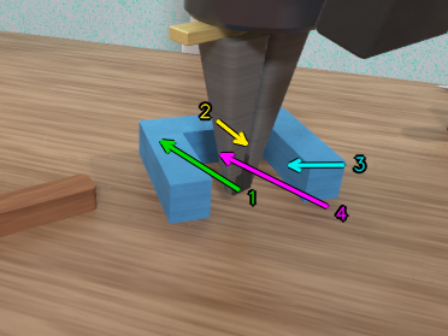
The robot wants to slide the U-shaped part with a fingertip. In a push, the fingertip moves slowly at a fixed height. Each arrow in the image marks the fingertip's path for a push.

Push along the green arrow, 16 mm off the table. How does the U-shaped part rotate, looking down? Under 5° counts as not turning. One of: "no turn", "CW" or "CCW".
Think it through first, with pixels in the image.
The push goes from [238, 189] to [162, 142].
In the image, it goes mostly left.
The center of mass is at [229, 151].
The push's line passes below the center of mass.
Pushing left, below the center of mass, turns it clockwise.
Answer: CW
